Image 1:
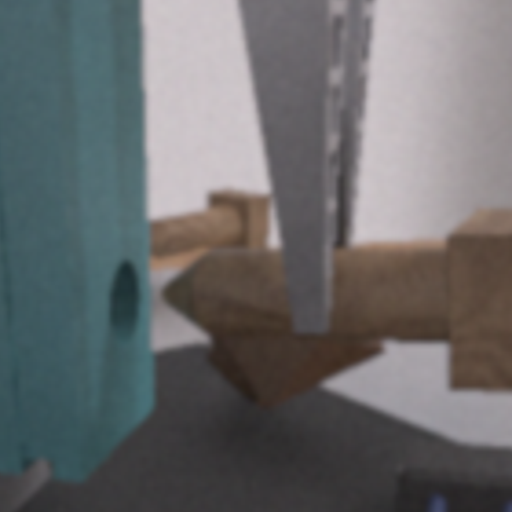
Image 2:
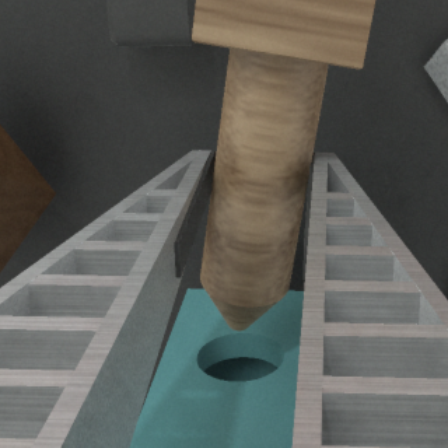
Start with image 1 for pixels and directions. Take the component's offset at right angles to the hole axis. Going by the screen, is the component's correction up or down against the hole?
The correction is down on the screen.
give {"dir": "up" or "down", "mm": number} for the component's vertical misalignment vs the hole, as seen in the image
{"dir": "up", "mm": 3.1}
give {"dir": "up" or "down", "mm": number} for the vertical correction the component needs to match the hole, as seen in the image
{"dir": "down", "mm": 3.1}
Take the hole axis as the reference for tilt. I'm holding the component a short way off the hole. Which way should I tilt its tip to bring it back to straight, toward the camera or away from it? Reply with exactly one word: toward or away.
toward
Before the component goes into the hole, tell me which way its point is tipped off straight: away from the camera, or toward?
Away
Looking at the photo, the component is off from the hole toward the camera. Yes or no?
Yes
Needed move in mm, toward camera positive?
-0.8 mm
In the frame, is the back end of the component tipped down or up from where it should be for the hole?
up
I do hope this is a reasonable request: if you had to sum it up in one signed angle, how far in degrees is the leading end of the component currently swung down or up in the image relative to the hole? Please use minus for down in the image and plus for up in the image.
-4°
